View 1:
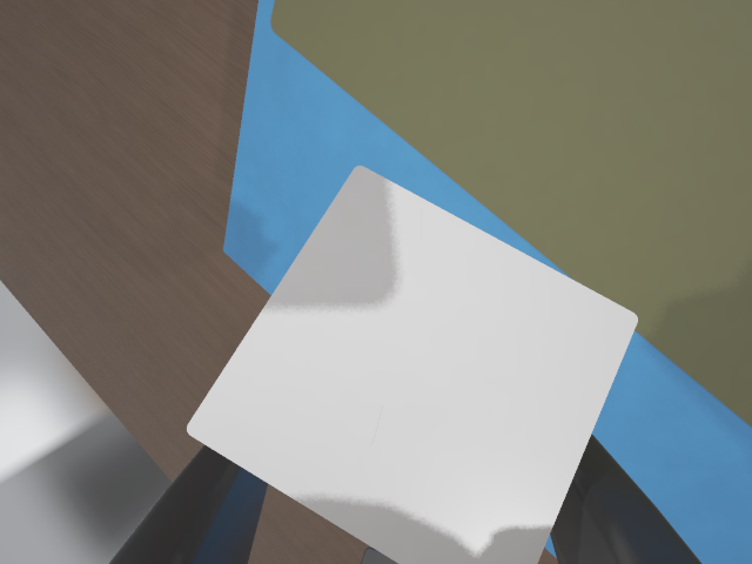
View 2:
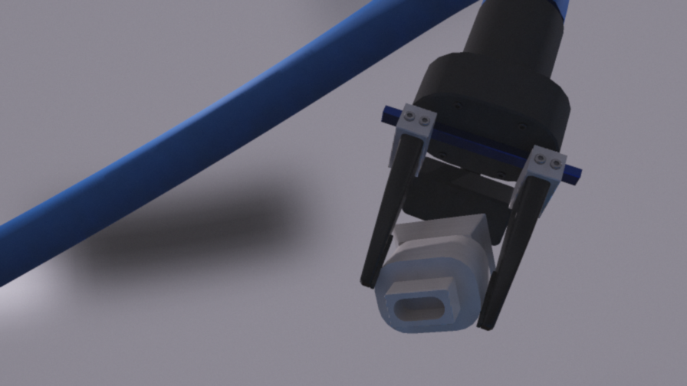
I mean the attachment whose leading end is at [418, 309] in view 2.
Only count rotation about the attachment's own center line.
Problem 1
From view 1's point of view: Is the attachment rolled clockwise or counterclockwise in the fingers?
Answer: clockwise
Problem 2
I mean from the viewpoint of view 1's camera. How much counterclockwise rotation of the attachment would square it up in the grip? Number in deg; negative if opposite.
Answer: 29
